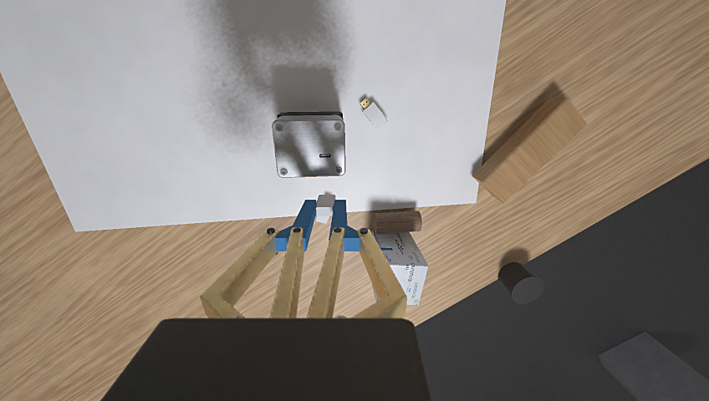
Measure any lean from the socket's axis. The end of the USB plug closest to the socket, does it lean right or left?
It leans right.
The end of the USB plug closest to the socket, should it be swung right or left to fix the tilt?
It should be swung left.
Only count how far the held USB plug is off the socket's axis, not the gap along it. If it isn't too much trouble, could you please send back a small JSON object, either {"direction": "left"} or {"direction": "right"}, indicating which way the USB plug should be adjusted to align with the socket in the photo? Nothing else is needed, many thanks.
{"direction": "left"}
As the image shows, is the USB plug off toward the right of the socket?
Yes
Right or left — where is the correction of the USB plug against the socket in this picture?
Left
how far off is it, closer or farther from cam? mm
farther, 32 mm
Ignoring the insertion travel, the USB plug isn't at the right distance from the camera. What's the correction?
Bring it closer to the camera.
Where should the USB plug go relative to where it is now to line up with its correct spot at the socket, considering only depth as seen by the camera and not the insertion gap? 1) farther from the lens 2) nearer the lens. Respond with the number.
2
